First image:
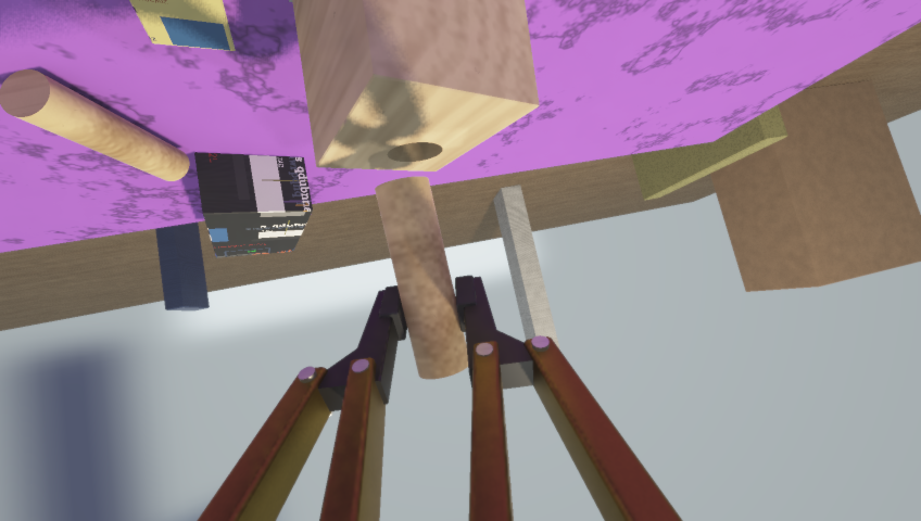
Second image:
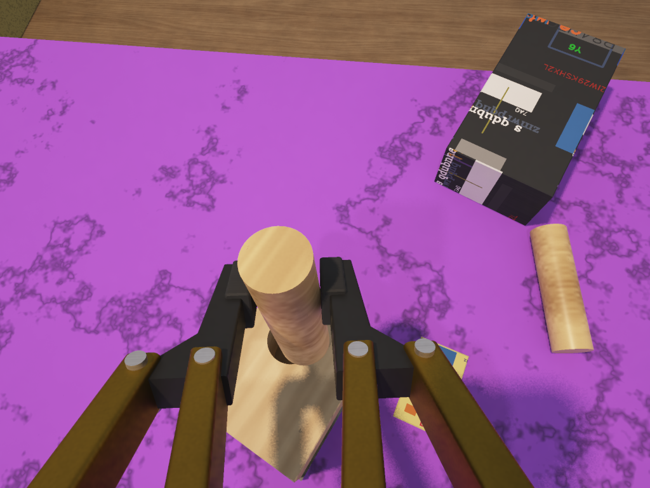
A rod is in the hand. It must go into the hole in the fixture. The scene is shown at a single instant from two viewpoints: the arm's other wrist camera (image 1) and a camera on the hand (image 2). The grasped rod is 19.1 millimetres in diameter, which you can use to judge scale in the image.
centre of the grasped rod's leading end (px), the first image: (401, 184)
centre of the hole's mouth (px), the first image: (415, 152)
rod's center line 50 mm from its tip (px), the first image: (433, 321)
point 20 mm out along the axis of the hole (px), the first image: (423, 207)
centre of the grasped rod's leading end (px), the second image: (304, 340)
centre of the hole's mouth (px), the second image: (291, 339)
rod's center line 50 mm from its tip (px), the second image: (285, 287)
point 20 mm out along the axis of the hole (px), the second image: (288, 325)
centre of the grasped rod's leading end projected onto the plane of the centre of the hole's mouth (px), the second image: (305, 347)
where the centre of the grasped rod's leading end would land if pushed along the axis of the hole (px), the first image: (397, 152)
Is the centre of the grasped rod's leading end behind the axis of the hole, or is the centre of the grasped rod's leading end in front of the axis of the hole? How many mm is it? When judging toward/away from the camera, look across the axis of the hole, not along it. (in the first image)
in front, 2.7 mm
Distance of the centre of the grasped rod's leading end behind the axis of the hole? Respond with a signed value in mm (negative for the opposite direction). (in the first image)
-2.7
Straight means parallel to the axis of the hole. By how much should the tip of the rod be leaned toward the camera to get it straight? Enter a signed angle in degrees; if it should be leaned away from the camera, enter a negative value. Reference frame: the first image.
-2°
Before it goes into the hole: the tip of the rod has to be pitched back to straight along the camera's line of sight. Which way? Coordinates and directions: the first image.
Away from the lens
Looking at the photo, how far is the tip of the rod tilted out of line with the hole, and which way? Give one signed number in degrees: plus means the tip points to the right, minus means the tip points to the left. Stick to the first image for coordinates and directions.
-5°
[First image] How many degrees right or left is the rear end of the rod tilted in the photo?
5° right.
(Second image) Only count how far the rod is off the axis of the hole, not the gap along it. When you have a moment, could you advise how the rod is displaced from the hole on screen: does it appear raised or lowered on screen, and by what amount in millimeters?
Lowered, 3.3 mm
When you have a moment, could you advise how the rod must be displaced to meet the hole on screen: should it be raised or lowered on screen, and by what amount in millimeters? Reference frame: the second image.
Raised, 3.3 mm
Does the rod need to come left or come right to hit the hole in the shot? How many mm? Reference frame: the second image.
Left, 6.0 mm
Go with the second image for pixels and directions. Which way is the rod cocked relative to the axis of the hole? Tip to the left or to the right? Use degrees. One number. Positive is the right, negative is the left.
5
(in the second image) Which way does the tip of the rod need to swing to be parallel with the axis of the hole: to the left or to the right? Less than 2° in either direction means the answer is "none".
left
